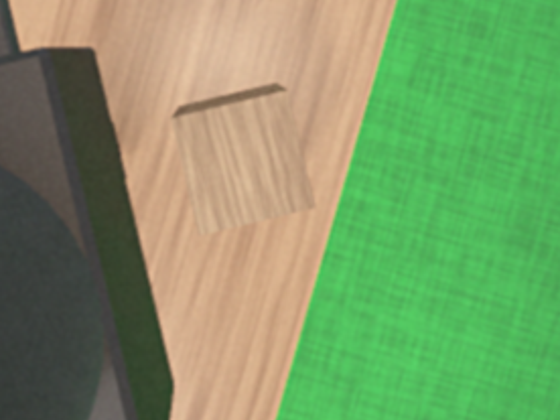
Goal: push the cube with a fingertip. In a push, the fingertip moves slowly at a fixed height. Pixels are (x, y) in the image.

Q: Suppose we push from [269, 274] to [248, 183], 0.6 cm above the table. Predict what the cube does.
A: It slides along with almost no turn.
